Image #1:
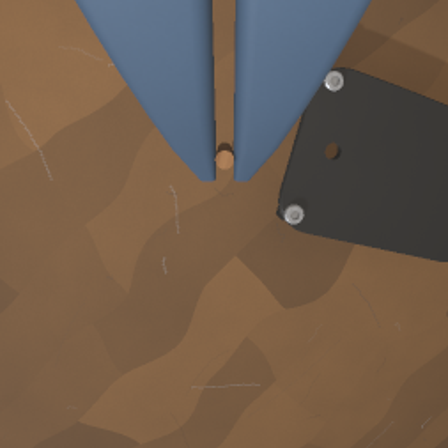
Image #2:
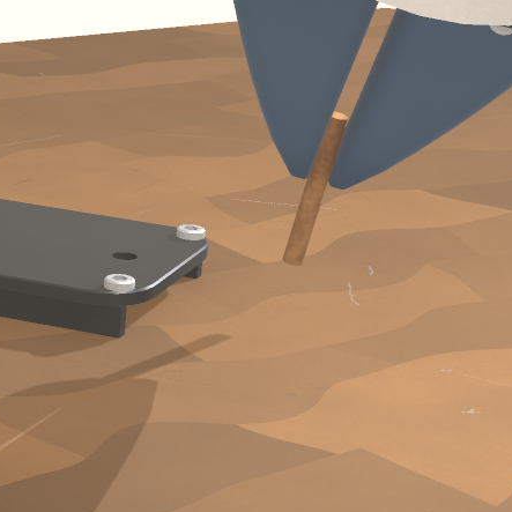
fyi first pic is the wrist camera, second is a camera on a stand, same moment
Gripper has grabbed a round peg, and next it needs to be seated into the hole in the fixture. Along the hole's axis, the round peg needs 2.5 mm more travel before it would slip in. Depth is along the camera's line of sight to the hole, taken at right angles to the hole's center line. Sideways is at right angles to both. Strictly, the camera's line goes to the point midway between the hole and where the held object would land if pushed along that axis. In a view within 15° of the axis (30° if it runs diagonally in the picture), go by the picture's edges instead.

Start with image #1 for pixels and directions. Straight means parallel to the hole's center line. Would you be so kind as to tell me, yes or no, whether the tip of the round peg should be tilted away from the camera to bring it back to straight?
No
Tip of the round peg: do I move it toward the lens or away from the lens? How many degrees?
Toward the lens, 13°
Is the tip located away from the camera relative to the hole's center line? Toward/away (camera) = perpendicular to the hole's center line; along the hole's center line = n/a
no
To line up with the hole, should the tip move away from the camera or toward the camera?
away
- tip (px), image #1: (224, 149)
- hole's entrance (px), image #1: (333, 151)
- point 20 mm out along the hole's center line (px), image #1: (361, 164)
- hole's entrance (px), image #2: (124, 256)
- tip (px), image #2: (292, 261)
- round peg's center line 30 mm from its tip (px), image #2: (334, 127)
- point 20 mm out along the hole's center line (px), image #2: (130, 163)
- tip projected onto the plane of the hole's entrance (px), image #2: (291, 273)
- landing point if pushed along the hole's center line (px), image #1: (223, 148)
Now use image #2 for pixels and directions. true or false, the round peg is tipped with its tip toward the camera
false
